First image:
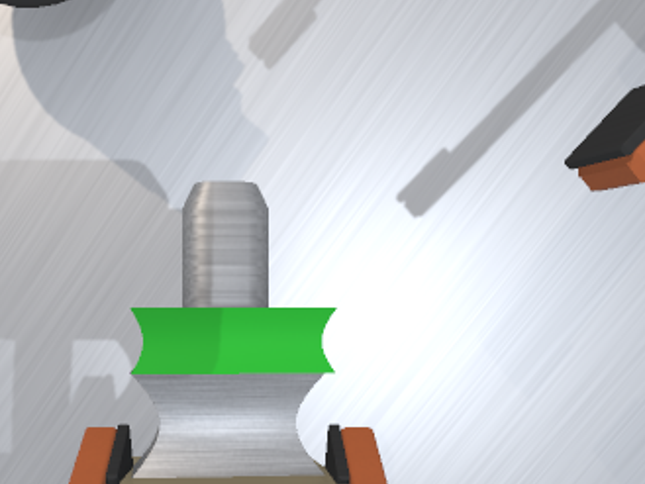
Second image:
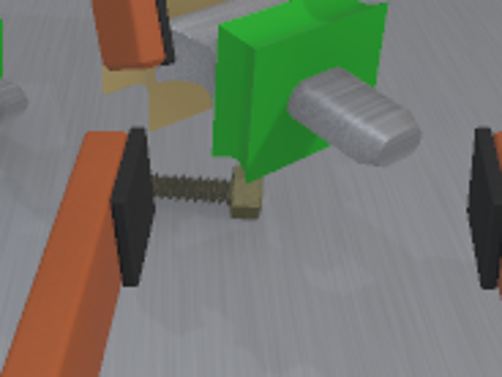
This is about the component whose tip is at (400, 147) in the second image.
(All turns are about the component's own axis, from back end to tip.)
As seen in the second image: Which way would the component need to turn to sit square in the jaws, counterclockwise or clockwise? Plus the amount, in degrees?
6.6° clockwise

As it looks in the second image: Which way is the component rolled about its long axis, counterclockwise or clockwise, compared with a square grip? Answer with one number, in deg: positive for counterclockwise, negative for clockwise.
6.6

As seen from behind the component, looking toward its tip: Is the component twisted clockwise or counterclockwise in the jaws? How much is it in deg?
6.6° clockwise
